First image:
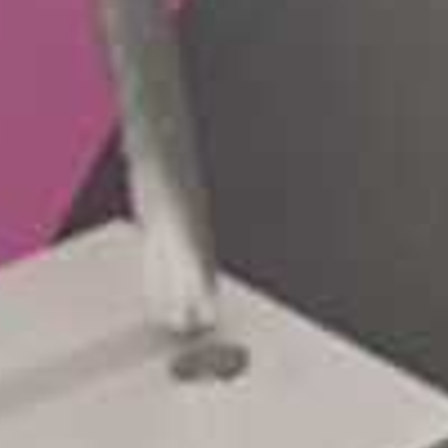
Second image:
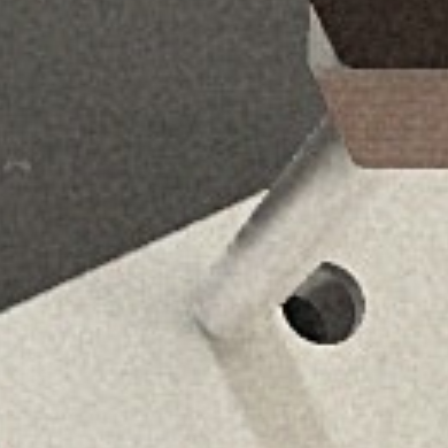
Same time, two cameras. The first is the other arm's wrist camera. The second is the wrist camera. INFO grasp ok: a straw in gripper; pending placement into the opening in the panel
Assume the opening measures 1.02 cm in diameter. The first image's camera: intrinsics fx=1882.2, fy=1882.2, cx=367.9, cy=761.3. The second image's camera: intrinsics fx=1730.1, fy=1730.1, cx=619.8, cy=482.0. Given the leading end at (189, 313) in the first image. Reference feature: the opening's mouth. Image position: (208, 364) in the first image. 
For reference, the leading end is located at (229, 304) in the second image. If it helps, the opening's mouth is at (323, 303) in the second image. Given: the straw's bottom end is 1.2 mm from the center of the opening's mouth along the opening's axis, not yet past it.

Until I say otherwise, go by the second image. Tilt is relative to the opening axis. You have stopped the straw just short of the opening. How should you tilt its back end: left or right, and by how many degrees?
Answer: Right, 2.1°

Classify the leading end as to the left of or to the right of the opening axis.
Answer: left

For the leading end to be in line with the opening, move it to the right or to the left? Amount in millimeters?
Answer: 11.2 mm right

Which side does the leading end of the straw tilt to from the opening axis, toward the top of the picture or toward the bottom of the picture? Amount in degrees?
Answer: 1.0 deg up

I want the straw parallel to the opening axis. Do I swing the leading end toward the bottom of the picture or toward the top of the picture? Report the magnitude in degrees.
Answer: 1.0 deg down

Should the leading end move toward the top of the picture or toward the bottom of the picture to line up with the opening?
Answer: up

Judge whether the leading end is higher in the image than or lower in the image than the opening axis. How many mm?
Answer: 1.7 mm lower
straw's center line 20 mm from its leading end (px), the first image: (159, 152)
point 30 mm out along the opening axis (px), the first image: (166, 115)
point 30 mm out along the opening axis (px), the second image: (403, 235)
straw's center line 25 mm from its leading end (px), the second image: (275, 251)
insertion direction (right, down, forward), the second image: [-0.43, 0.14, 0.89]
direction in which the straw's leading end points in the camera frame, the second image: [-0.39, 0.12, 0.91]
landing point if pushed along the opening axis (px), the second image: (227, 306)
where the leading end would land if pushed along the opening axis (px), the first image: (191, 321)

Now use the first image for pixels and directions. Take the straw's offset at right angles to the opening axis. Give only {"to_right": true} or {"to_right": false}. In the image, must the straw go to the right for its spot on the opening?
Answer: {"to_right": true}
